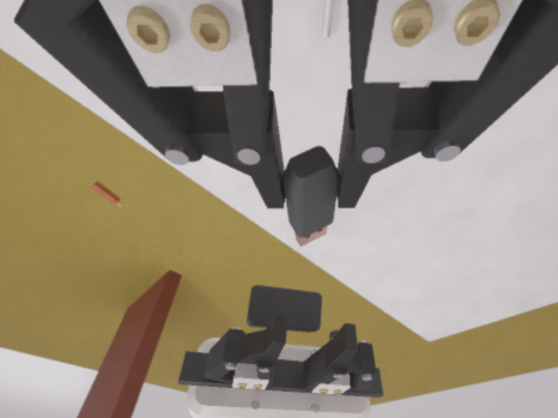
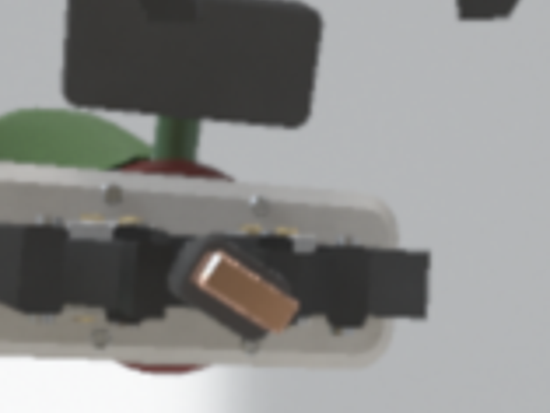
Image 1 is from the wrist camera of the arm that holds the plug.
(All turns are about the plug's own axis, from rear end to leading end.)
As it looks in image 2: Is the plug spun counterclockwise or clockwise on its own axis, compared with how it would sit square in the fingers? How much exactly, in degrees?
29 degrees clockwise

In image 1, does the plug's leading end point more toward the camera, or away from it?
Away

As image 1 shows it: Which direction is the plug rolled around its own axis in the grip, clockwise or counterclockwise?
Counterclockwise
